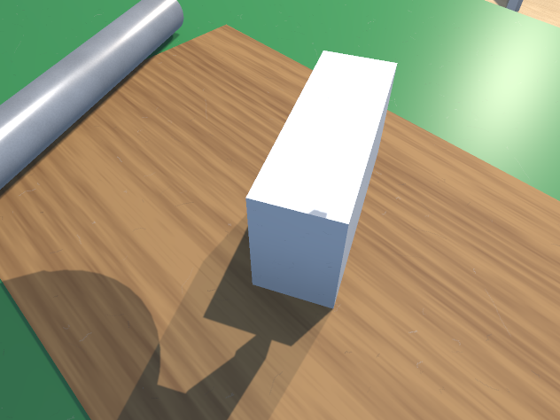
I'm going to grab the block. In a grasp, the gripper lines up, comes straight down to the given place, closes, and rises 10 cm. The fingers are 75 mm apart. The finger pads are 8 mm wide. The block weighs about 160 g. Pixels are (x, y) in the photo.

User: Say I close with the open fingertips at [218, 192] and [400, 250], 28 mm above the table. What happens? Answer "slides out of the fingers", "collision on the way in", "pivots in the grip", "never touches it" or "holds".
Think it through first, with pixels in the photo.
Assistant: Way in: clear.
The fingers overlap it by 26 mm from their tips.
Width at the pads: 34 mm
Once gripped, the pads press on it head-on.
Weight: about 160 g
Center of mass: [328, 168], 32 mm horizontally from the middle of where it's gripped
The pads can hold that.
Answer: holds
